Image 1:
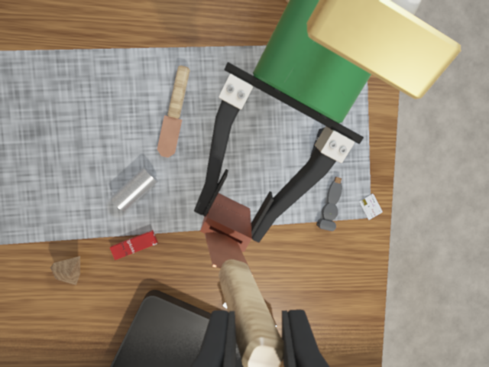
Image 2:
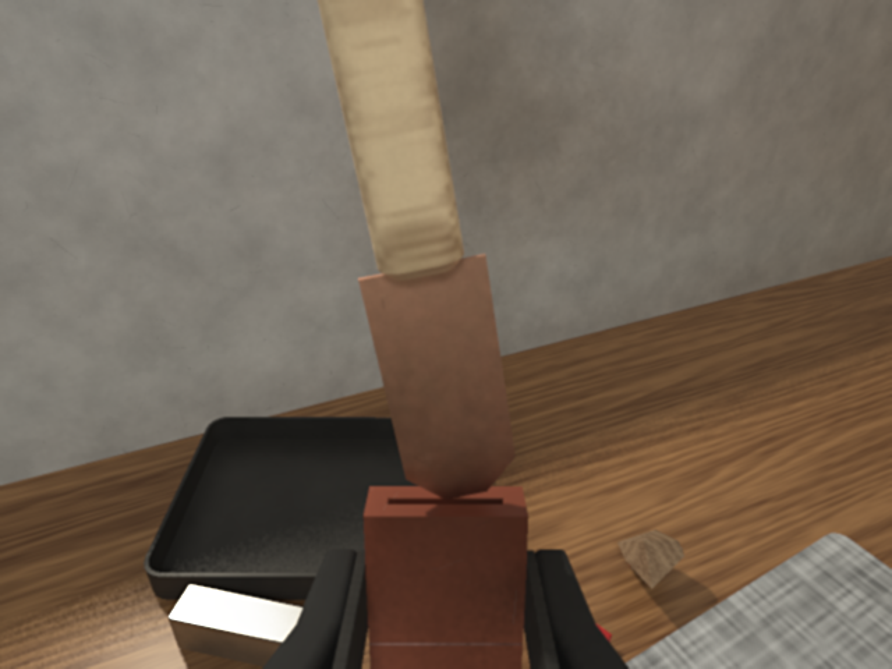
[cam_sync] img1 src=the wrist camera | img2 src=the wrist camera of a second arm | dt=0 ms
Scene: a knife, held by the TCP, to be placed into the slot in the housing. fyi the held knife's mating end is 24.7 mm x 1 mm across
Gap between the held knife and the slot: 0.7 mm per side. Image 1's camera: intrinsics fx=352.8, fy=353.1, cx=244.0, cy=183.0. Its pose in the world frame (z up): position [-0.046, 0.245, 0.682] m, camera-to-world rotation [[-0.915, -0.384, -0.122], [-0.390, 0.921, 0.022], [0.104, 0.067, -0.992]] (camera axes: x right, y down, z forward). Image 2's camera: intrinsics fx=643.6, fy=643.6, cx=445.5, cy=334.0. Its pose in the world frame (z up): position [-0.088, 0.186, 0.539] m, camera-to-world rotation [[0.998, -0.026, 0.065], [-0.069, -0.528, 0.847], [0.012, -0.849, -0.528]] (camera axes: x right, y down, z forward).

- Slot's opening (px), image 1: [225, 235]
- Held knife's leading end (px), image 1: [219, 233]
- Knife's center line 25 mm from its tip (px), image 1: [225, 248]
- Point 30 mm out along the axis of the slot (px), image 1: [223, 255]
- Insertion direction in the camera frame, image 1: [0.00, -0.29, 0.96]
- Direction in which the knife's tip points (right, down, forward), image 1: [-0.21, -0.25, 0.95]
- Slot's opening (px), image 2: [445, 501]
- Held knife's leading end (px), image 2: [466, 495]
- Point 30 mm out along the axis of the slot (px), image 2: [445, 377]
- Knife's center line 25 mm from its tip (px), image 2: [448, 401]
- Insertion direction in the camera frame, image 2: [0.00, 0.95, 0.31]
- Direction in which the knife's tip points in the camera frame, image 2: [0.17, 0.89, 0.42]
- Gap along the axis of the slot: 1 mm
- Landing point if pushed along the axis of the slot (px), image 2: [466, 499]
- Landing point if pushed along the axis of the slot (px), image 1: [219, 233]

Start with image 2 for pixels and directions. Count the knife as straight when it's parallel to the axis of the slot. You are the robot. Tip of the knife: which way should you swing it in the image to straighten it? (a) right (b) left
b

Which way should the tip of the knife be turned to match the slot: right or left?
Left

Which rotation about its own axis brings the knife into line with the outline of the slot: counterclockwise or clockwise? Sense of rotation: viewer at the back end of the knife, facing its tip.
Clockwise

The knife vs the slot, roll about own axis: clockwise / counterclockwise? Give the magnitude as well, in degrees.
Counterclockwise, 6°

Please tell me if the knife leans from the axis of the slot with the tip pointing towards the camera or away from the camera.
Away

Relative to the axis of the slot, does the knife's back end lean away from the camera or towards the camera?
Towards

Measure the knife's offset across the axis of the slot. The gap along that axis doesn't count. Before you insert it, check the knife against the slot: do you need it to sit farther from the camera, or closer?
Closer

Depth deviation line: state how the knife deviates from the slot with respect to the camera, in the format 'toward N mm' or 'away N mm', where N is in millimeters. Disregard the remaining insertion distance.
away 1 mm

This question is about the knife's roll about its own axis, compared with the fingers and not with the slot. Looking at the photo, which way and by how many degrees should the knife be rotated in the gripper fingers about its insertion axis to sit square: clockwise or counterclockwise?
counterclockwise, 24°

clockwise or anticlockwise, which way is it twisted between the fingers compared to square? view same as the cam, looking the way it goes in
clockwise

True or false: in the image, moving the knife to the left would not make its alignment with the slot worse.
True

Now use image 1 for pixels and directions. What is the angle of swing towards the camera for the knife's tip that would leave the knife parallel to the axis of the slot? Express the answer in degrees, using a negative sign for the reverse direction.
4

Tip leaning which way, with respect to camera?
Away from the camera.
